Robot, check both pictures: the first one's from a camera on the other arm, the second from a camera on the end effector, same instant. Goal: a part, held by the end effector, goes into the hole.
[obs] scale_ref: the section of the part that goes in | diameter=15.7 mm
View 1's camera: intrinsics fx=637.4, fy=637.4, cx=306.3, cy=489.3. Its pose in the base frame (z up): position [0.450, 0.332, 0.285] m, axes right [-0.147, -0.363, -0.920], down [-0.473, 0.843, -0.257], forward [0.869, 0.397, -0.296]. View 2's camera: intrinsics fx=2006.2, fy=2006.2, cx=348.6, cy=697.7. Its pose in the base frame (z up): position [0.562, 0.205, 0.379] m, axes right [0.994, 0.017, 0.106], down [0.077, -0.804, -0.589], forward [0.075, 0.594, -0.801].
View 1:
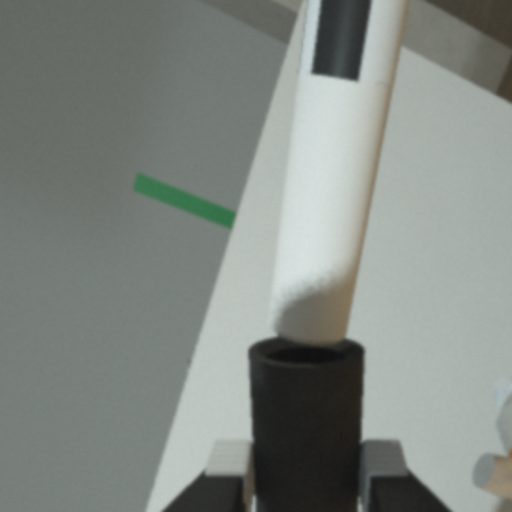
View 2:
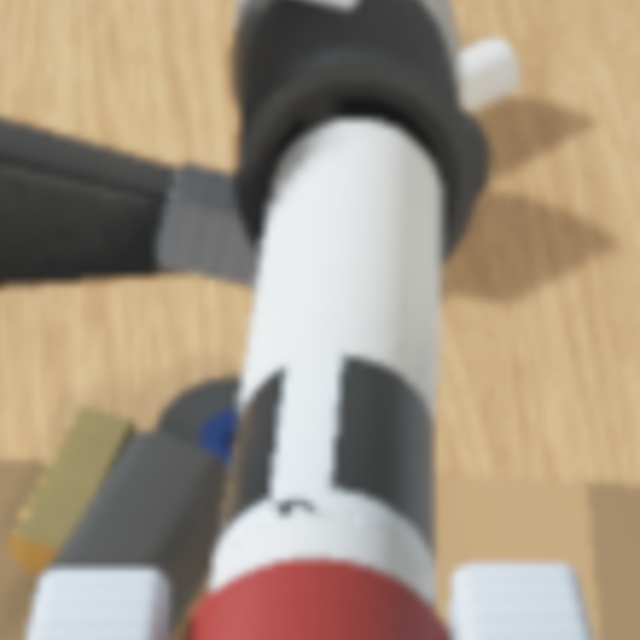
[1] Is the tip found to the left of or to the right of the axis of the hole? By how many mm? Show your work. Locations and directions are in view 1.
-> Tip at [306, 332], hole at [306, 349]
Gap along the axis ≈ 3.2 mm
Pushed straight in, it lands at [306, 349]
Its miss has a component of 0.0 px to the left
Scale that way ≈ 5.02 px/mm
Offset = 0.0 / 5.02 = 0.0 mm
Answer: 0.0 mm

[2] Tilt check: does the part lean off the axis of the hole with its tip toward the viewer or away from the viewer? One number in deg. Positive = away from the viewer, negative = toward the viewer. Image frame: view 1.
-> 1

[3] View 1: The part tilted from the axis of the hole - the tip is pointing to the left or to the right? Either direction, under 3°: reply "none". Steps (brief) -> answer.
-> Tip at [306, 332]
30 mm back along its center line: [333, 163]
If it were straight, that would be at [306, 161]
The difference has a component of 26.8 px to the right
At about 5.75 px/mm, that's 26.8 / 5.75 = 4.7 mm
Its back end leans asin(4.7 / 30) = 9° that way, so its tip points to the left
Answer: Left
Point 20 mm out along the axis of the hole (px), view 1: [306, 242]
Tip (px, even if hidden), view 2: [357, 196]
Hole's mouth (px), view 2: [356, 185]
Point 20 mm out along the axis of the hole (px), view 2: [362, 257]
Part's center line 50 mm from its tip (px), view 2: [332, 499]
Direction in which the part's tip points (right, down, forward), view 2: [0.04, -0.65, 0.76]
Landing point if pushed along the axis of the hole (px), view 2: [356, 185]
